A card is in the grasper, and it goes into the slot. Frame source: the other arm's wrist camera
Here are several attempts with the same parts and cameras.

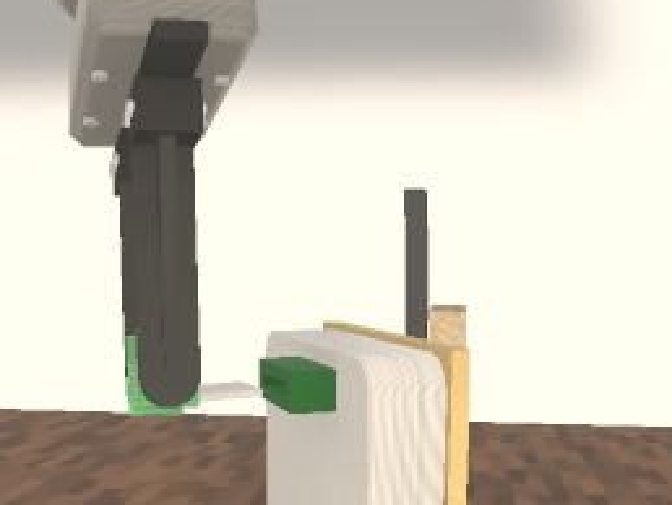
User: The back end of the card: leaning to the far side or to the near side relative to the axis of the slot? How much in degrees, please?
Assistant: 0°

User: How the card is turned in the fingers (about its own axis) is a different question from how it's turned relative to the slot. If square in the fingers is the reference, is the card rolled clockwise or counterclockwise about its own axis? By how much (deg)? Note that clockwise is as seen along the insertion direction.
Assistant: clockwise, 13°

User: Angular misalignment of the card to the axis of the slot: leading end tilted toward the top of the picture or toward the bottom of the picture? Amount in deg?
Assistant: up, 2°

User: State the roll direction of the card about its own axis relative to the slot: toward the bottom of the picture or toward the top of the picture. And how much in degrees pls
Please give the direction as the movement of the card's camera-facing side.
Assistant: up, 2°

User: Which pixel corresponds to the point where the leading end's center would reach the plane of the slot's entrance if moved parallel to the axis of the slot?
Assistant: (279, 386)

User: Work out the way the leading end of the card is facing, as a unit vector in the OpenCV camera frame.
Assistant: [0.97, -0.09, 0.24]

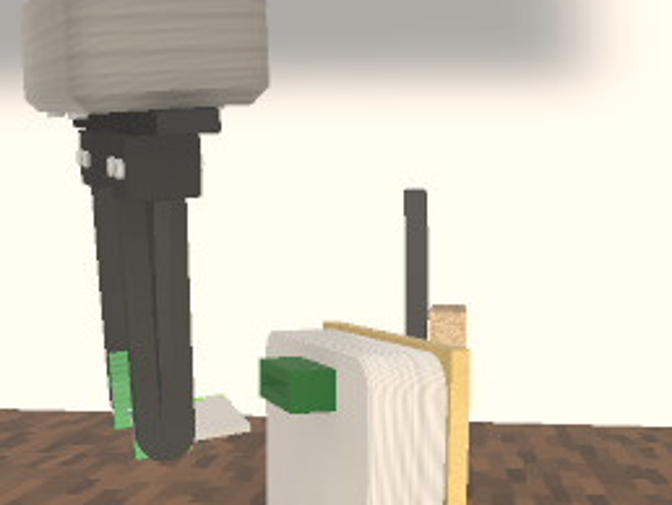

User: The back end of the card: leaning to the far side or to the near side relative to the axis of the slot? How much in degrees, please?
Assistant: near side, 5°

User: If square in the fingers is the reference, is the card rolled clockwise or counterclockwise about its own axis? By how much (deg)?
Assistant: clockwise, 5°

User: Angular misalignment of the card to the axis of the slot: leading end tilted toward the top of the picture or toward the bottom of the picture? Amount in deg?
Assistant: up, 6°

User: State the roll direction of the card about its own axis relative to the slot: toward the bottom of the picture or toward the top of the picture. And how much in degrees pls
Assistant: down, 15°

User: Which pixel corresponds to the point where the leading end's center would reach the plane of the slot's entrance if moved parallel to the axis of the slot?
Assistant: (271, 409)

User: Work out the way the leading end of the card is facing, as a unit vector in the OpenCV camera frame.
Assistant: [0.93, -0.16, 0.33]

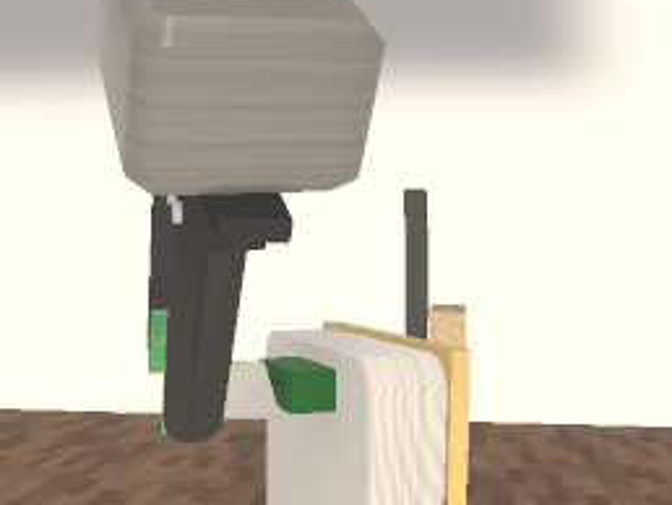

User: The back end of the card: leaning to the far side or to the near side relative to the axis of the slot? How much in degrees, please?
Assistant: near side, 1°

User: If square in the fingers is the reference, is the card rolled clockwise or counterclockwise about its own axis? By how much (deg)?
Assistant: 0°

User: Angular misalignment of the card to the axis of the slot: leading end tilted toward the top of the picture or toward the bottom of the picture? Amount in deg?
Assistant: down, 3°

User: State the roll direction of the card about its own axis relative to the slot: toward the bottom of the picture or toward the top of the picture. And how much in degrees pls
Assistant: down, 35°

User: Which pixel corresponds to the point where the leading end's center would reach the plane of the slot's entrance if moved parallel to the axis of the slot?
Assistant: (272, 388)

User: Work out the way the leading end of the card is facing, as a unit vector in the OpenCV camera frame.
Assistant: [0.96, -0.01, 0.27]
